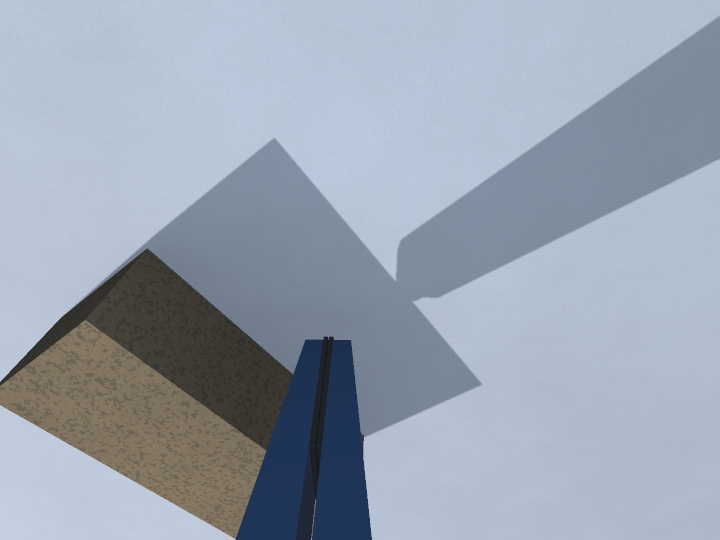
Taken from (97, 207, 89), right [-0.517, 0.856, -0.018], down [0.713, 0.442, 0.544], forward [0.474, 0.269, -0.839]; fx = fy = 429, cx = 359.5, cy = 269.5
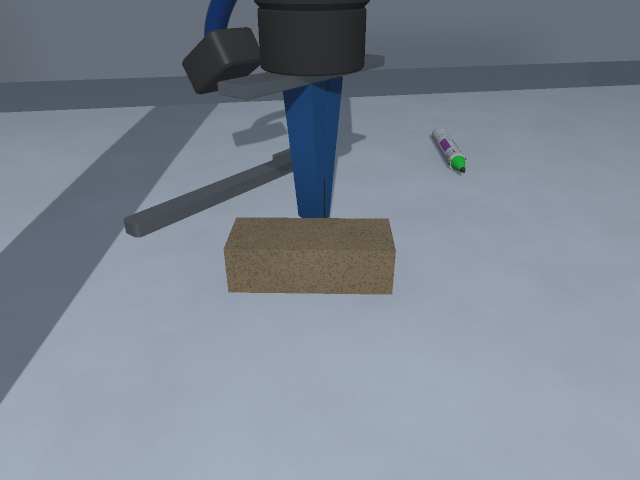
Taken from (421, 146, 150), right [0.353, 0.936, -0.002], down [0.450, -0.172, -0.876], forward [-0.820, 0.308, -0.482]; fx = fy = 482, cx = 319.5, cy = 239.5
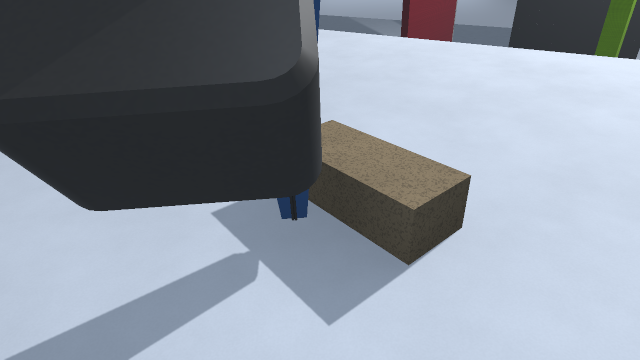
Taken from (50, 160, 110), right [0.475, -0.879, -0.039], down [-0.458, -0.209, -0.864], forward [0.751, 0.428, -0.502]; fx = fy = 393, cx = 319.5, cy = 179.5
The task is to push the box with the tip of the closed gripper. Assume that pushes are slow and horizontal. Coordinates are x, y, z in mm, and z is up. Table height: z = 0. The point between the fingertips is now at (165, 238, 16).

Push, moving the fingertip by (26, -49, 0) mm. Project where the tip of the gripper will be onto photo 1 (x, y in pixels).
(94, 349)

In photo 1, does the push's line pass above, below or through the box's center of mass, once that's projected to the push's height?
Above it

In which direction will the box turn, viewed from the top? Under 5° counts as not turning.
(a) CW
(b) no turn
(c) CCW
c

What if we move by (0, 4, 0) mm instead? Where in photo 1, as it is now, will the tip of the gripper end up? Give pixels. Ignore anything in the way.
(343, 368)

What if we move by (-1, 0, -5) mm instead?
(333, 346)

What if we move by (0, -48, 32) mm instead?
(24, 396)

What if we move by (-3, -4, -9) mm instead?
(327, 322)

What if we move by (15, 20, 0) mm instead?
(370, 426)
